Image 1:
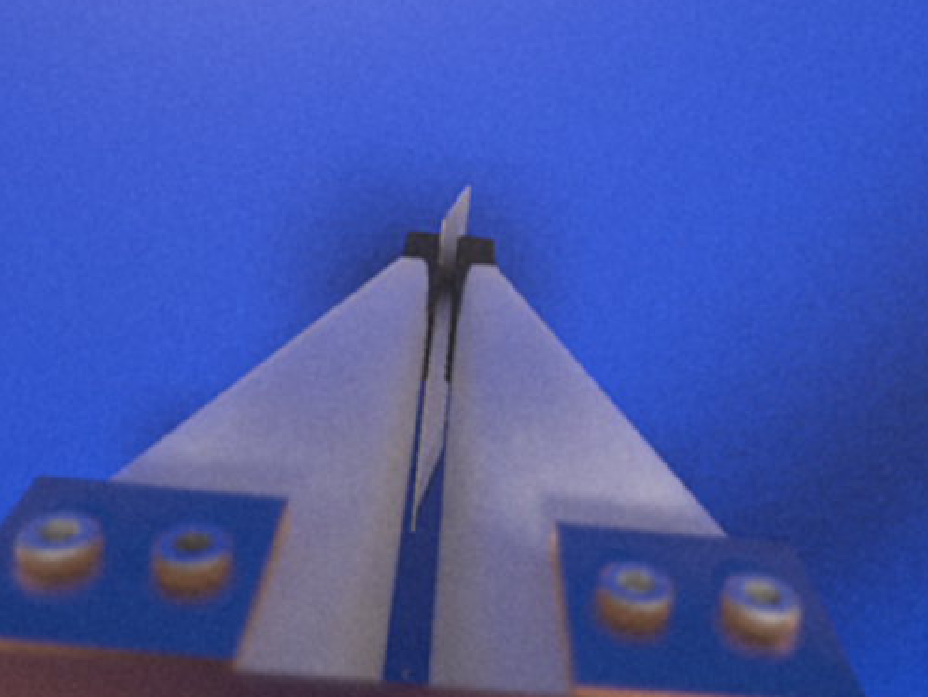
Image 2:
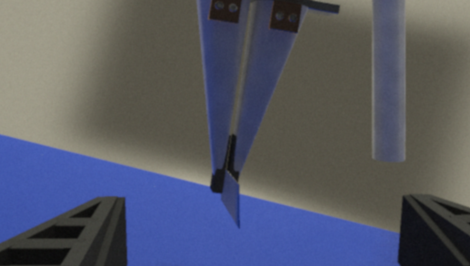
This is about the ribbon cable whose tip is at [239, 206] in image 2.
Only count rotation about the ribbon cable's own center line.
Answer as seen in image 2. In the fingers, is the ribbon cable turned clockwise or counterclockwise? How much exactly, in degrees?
9° counterclockwise
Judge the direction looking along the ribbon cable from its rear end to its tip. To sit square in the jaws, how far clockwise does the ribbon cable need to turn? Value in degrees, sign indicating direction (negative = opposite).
-9
